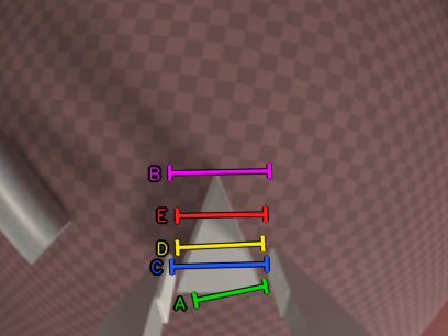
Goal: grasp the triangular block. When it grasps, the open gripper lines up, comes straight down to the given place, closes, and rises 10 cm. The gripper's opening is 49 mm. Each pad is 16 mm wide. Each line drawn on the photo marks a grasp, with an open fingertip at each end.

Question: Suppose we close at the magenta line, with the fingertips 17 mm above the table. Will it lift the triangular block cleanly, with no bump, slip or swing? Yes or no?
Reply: Yes
